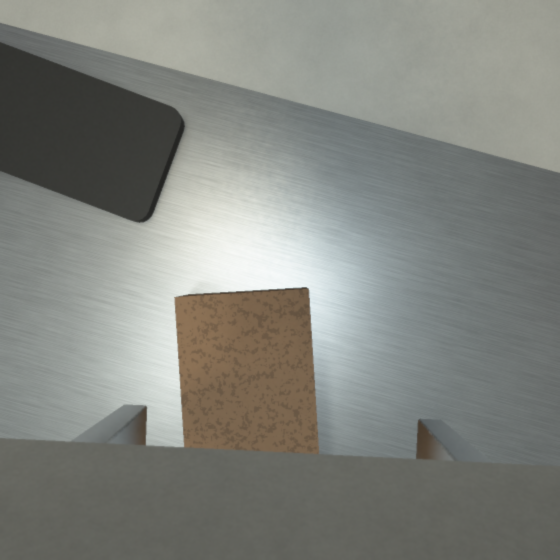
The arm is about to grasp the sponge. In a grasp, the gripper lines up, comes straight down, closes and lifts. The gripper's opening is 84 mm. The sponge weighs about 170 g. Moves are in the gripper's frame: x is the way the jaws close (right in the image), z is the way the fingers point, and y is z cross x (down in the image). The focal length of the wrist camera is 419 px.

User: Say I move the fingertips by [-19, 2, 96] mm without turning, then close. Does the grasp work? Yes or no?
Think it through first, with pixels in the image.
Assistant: Open fingertips: [171, 370] and [326, 377]
Their height above the table: 16 mm
Way in: clear.
The fingers overlap it by 13 mm from their tips.
Width at the pads: 70 mm
Once gripped, the pads press on it about 5° from head-on.
Weight: about 170 g
Center of mass: [250, 388], 9 mm horizontally from the middle of where it's gripped
The pads can hold that.
Answer: Yes

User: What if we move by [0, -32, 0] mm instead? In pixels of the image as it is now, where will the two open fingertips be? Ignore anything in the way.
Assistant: [150, 334] and [421, 347]

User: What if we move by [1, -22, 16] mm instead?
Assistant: [167, 356] and [409, 367]

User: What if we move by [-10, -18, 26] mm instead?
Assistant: [143, 362] and [369, 372]

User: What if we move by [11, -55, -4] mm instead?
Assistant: [186, 261] and [468, 273]
